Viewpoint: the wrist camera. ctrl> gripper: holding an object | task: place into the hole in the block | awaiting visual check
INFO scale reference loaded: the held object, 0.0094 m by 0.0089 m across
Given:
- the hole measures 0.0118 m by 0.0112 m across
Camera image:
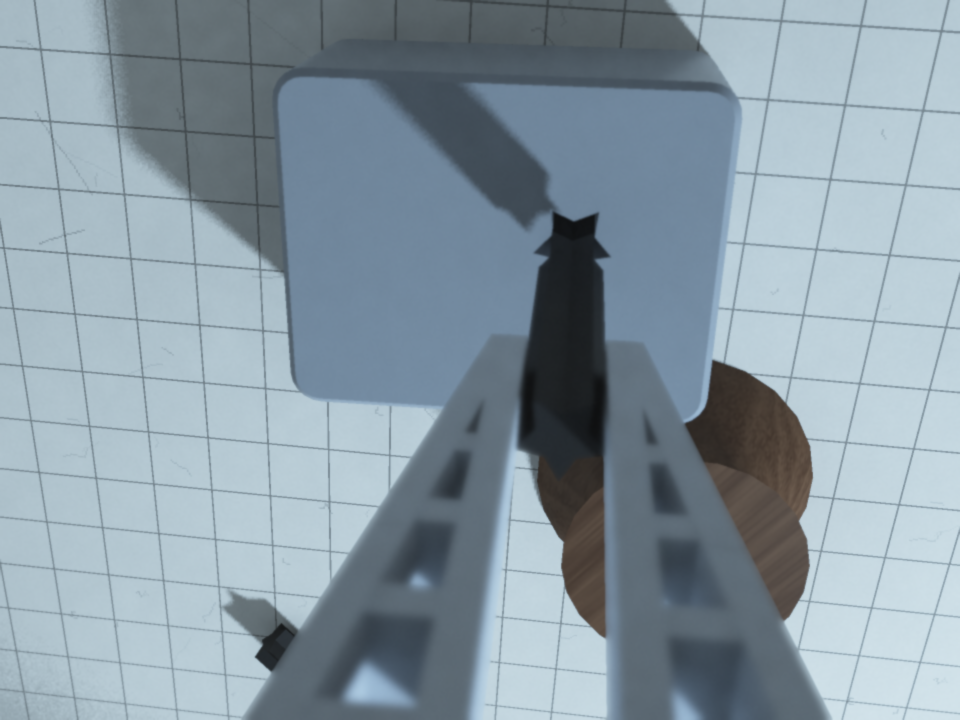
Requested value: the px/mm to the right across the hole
6.7
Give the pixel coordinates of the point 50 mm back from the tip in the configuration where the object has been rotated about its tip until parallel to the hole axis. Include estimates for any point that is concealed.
(559, 423)
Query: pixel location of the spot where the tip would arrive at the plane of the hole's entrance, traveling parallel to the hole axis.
(572, 245)
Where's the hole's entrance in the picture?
(572, 243)
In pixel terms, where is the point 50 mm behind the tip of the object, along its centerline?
(562, 423)
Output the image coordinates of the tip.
(571, 258)
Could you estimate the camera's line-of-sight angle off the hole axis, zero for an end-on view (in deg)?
18.5 degrees
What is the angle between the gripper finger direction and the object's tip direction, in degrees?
0.0 degrees
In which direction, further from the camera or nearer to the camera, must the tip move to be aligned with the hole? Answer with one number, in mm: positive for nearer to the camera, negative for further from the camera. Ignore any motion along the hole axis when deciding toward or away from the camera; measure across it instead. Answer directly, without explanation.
+0.5
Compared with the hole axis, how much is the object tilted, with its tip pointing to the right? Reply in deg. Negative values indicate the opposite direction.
-0.3
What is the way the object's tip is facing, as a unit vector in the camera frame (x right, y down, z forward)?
[0.10, -0.42, 0.90]
